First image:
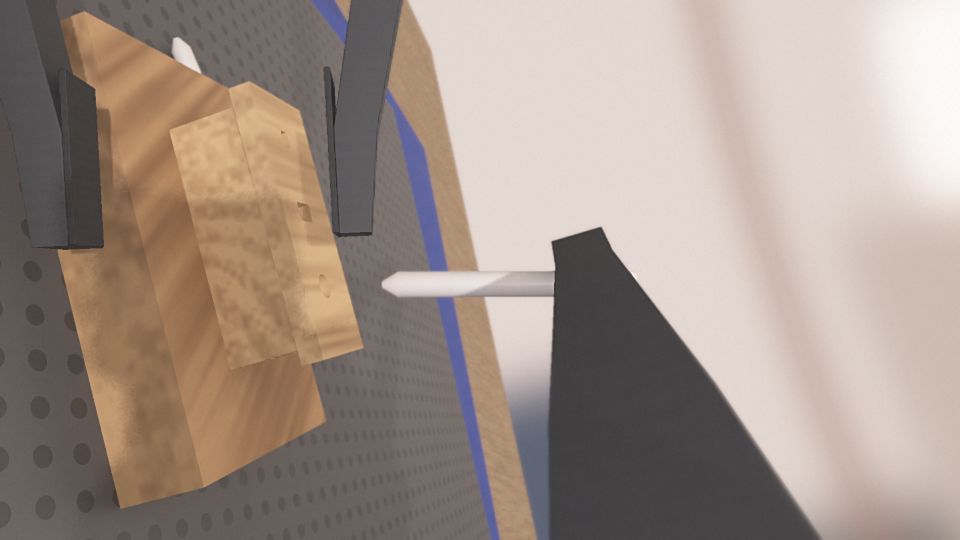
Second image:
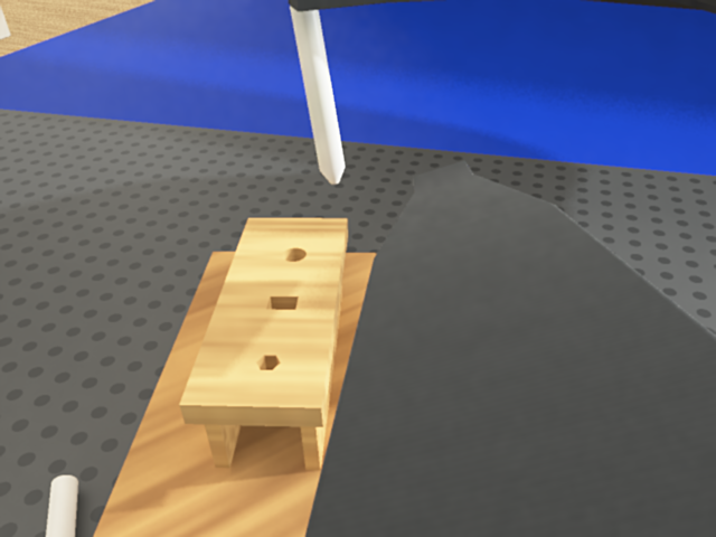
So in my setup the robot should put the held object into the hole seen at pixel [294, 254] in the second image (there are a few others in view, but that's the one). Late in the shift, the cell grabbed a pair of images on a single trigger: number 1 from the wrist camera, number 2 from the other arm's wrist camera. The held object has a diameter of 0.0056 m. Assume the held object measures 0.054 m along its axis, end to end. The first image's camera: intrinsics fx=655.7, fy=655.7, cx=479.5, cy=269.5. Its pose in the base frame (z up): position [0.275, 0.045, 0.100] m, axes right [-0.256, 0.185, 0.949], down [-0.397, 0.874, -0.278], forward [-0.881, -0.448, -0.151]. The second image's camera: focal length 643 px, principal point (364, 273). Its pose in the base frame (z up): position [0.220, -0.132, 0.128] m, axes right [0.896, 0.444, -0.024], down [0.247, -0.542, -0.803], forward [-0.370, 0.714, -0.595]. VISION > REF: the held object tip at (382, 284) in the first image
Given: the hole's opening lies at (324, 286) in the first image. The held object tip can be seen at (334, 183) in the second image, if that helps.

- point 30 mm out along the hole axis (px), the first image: (445, 250)
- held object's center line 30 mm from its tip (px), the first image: (522, 283)
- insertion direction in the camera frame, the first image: [-0.95, 0.28, 0.15]
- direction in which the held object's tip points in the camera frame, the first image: [-1.00, 0.00, 0.02]
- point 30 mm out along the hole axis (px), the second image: (281, 137)
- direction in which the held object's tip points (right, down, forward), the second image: [0.16, 0.93, 0.34]
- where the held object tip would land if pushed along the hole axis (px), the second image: (338, 244)
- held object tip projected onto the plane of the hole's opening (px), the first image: (311, 305)
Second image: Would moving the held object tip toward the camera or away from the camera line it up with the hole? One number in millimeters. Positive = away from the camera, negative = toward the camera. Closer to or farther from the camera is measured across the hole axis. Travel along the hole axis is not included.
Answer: -2.7
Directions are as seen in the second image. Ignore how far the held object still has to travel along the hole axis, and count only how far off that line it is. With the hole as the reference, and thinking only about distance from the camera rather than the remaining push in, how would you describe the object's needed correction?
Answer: Closer to the camera
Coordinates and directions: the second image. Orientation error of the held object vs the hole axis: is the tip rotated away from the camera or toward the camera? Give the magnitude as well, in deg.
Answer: toward, 17°
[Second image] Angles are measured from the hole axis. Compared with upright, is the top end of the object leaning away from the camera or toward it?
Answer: away
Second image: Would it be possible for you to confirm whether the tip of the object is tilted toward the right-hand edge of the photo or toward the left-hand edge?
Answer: It is tilted toward the right-hand edge.
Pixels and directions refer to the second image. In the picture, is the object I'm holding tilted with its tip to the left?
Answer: No
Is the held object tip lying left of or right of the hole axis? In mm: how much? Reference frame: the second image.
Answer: right, 10.7 mm
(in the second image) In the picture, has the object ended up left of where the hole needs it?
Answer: No
